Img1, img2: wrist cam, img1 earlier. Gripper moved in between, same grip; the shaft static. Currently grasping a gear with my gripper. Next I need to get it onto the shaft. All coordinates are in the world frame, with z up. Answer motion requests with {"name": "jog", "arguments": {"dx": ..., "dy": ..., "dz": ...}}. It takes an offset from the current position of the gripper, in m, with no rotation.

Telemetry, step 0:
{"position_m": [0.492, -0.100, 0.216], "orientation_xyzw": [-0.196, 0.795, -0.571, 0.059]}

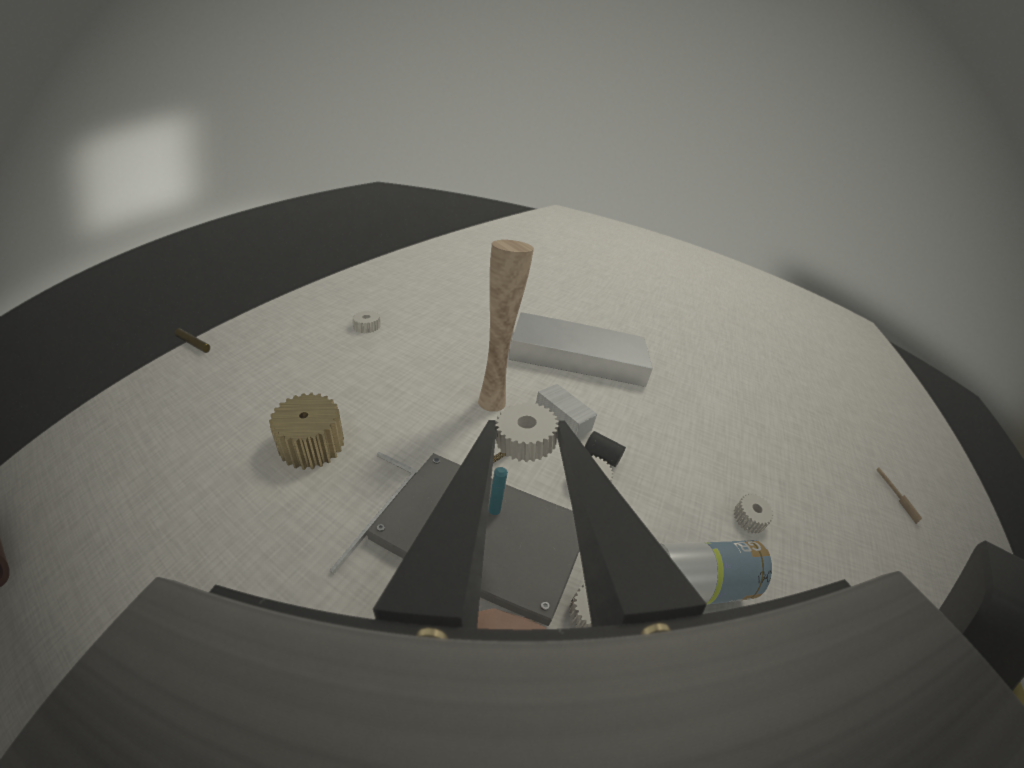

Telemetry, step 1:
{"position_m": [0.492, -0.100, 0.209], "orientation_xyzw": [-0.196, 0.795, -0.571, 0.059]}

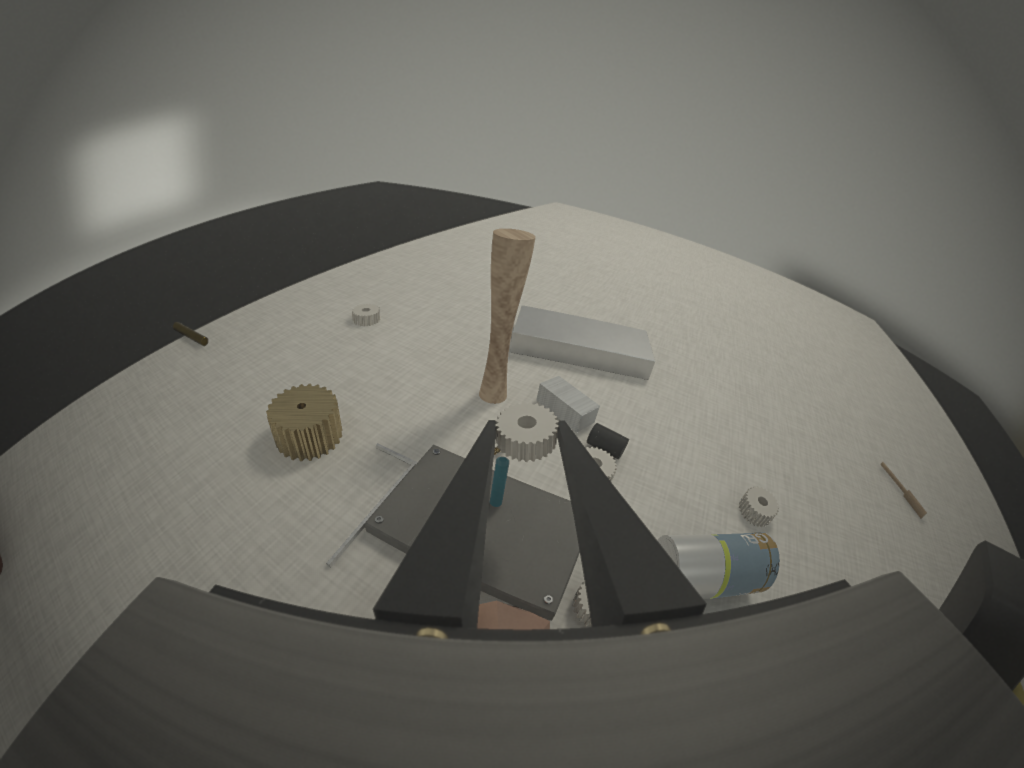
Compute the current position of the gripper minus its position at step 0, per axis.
[0.000, 0.000, -0.007]
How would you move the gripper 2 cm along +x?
{"name": "jog", "arguments": {"dx": 0.020, "dy": 0.000, "dz": 0.000}}
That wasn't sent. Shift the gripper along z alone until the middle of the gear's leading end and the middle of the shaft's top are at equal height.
{"name": "jog", "arguments": {"dx": 0.000, "dy": 0.000, "dz": -0.014}}
